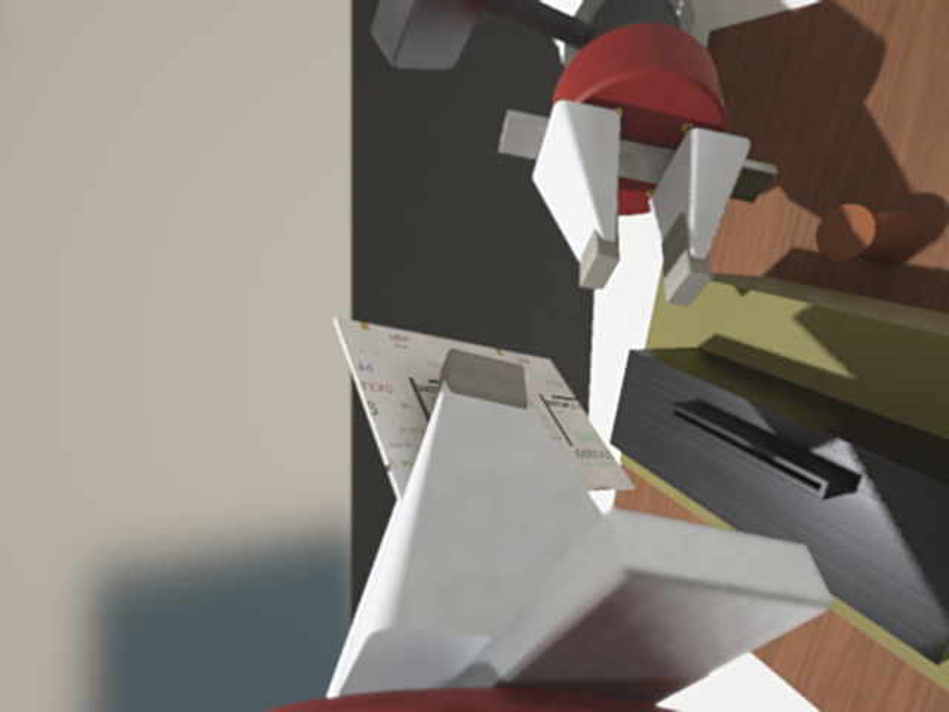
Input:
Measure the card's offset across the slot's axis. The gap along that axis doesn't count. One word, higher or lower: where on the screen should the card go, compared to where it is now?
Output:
lower
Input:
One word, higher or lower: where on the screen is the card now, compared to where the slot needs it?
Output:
higher
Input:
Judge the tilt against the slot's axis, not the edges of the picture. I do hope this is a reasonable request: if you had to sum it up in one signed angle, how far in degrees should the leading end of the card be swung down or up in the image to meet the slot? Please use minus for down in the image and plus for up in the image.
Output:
+6°
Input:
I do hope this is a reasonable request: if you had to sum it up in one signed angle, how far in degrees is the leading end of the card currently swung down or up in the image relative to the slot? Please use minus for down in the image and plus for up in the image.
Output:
-6°
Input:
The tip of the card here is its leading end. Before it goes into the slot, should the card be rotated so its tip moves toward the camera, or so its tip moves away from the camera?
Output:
It should be rotated so its tip moves toward the camera.
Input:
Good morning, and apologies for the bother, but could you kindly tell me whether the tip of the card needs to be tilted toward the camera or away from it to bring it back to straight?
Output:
Toward
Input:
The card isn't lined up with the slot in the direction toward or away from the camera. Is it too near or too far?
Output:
Too far
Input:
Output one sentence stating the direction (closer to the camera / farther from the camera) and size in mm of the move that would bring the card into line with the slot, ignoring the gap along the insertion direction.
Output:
Move it 20 mm closer to the camera.
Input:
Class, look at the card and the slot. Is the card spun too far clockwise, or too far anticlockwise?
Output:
clockwise
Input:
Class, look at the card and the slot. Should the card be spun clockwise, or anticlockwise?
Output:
anticlockwise
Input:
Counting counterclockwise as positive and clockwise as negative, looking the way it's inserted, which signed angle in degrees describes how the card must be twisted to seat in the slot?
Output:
27°
